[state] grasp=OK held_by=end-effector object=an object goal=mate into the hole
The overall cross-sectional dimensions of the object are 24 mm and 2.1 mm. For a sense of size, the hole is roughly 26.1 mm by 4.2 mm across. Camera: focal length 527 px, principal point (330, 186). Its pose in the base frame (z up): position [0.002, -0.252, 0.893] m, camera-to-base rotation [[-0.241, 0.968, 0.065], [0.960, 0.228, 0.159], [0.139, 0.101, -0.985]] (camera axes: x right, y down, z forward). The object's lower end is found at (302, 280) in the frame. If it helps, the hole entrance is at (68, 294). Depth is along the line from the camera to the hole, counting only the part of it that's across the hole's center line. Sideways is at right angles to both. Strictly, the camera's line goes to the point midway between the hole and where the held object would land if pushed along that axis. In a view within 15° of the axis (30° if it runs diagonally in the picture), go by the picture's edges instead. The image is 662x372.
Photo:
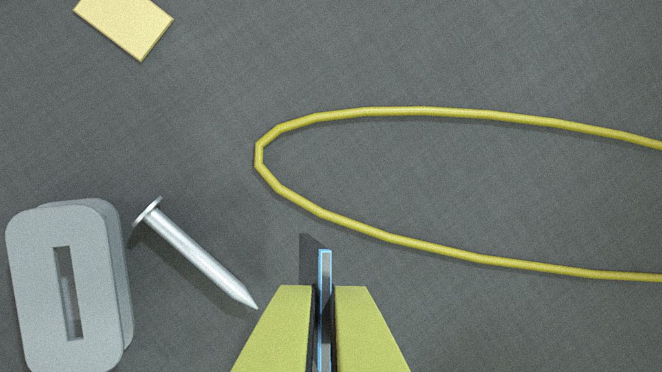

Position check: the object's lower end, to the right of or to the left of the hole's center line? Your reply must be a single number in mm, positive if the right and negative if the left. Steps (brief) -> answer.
Leading end at (302, 280), hole at (68, 294)
Gap along the axis ≈ 16.3 mm
Pushed straight in, it lands at (297, 264)
Its miss has a component of 194.3 px to the right
Scale that way ≈ 3.67 px/mm
Offset = 194.3 / 3.67 = 52.9 mm
=> 52.9

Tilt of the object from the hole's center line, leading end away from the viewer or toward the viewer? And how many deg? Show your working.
Leading end at (302, 280)
30 mm back along its center line: (324, 310)
If it were straight, that would be at (315, 322)
The difference has a component of 14.0 px toward the viewer
At about 5.02 px/mm, that's 14.0 / 5.02 = 2.8 mm
Its rear end leans asin(2.8 / 30) = 5° that way, so its leading end points away from the viewer
=> 5 degrees away

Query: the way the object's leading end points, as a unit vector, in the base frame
[0.09, -0.03, -1.00]

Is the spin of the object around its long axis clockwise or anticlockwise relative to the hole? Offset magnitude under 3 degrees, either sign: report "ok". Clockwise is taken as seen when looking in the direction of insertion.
clockwise

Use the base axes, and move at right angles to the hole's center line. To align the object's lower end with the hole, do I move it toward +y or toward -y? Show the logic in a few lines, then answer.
Move to the right ≈ -52.9 mm, along [0.21, 0.98, 0.00]
Move away from the viewer ≈ 32.6 mm, along [0.98, -0.21, 0.00]
y: -52.9 × 0.98 + 32.6 × -0.21 = -58.7 mm
=> -y

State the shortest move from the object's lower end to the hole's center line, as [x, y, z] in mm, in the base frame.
[20.9, -58.5, 0.0]

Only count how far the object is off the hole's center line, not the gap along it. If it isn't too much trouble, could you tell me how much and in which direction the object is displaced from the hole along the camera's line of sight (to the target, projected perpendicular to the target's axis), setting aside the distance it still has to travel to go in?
32.6 mm toward the camera

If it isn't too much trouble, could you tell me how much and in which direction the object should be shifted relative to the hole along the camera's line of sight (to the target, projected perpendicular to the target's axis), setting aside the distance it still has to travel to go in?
32.6 mm away from the camera
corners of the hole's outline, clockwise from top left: (52, 247), (69, 246), (83, 339), (67, 341)
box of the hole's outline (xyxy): [52, 246, 83, 341]
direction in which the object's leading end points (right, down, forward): [-0.19, -0.02, 0.98]
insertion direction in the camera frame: [-0.14, -0.10, 0.99]
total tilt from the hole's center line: 5 degrees
